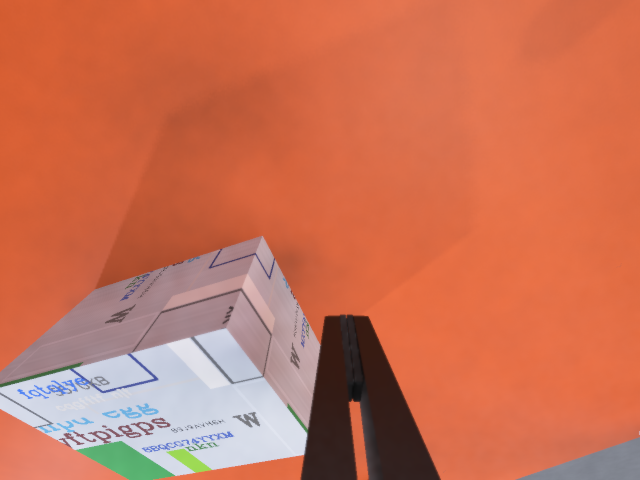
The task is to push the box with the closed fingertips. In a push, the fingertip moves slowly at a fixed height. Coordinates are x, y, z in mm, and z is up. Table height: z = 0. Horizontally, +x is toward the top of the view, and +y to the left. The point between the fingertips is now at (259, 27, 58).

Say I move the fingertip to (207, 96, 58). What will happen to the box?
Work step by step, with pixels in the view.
The push goes from (345, 323) to (194, 400).
In the view, it goes mostly left.
The center of mass is at (196, 362). Projected to the push's height, it's at (175, 410).
The push's line passes through the center of mass.
Pushing left, through the center of mass, slides it with almost no turn.
Answer: It slides along with almost no turn.
